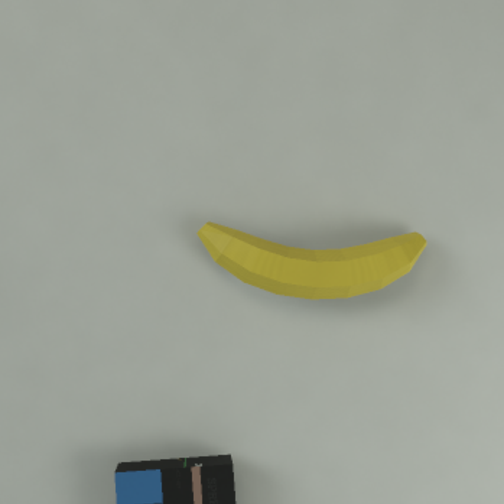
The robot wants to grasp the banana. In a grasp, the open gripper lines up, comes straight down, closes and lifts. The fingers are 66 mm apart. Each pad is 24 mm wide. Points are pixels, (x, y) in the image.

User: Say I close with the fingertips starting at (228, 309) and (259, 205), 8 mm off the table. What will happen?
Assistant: It's held firmly, and lifts cleanly.
